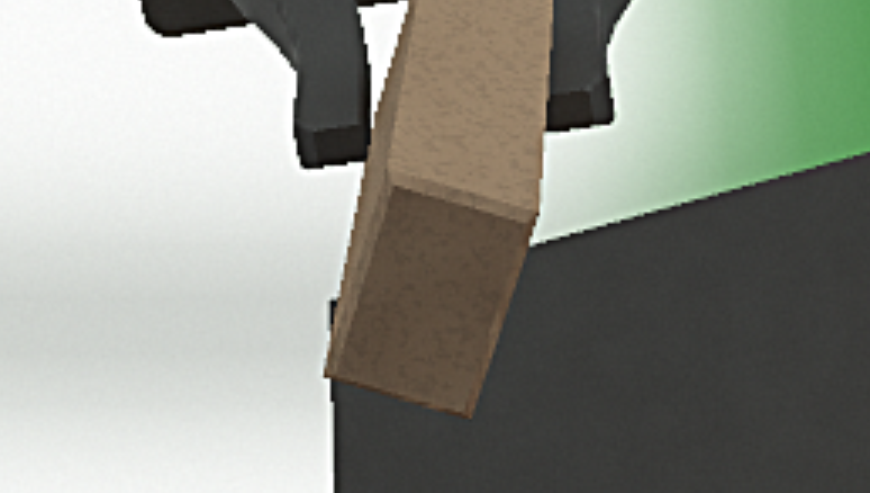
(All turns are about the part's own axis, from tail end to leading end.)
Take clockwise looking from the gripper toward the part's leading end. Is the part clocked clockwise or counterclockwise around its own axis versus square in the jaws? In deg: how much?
Counterclockwise, 25 deg
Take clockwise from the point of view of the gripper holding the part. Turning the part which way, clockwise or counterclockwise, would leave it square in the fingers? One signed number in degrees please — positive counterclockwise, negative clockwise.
-25
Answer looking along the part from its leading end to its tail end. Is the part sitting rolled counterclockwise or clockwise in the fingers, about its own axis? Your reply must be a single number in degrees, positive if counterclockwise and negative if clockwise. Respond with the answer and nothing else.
-25
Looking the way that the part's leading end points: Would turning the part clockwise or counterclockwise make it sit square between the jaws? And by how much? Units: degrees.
Clockwise, 25 deg
